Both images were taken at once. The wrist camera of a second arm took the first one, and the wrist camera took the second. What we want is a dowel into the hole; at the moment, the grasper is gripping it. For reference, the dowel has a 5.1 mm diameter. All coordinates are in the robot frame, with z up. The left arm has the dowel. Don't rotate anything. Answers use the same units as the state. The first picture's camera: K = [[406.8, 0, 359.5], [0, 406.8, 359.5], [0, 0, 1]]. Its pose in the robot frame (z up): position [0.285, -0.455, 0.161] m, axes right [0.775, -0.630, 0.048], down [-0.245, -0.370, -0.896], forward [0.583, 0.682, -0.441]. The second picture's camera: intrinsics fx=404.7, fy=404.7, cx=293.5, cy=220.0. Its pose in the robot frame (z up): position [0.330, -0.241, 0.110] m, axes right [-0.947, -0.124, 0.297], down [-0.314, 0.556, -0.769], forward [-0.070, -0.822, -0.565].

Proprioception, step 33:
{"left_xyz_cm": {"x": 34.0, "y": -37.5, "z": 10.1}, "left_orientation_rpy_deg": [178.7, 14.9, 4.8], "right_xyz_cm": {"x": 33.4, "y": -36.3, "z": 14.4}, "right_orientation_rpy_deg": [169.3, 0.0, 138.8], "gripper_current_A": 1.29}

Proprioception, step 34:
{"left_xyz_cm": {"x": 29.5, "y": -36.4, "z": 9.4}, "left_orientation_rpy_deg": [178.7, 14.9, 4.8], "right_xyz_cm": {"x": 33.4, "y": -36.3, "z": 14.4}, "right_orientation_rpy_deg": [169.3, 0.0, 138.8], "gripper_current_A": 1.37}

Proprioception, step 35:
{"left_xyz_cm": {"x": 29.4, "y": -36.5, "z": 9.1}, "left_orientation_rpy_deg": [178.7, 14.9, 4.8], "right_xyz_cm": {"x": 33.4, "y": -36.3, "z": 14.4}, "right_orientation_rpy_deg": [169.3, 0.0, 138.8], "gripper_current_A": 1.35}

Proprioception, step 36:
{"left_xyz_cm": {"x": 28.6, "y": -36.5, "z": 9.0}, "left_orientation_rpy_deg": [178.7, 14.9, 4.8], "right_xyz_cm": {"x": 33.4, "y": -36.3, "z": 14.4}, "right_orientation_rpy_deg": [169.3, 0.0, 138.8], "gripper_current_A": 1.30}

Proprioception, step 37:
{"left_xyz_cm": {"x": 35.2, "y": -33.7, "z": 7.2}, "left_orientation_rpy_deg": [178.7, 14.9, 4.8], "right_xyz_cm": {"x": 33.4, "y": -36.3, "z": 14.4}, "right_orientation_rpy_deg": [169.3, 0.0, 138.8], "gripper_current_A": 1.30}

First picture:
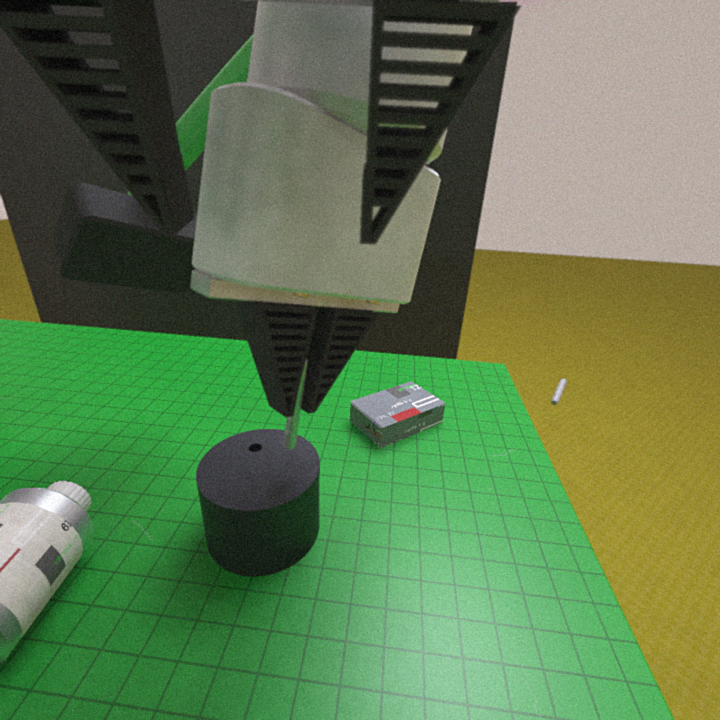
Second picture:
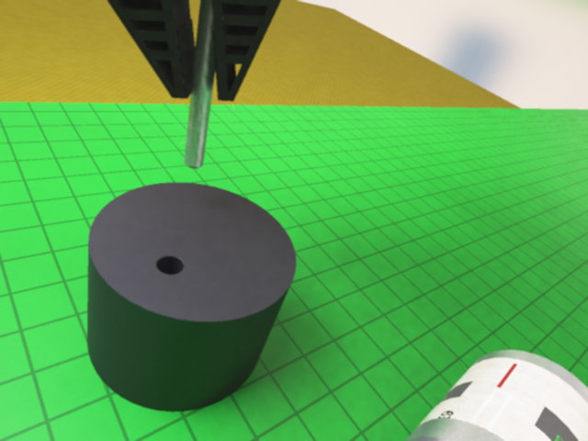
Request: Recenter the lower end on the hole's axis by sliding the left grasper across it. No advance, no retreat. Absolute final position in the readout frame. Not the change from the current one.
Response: {"x": 34.7, "y": -31.3, "z": 7.2}
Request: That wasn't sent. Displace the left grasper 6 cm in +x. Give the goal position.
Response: {"x": 41.2, "y": -33.7, "z": 7.2}
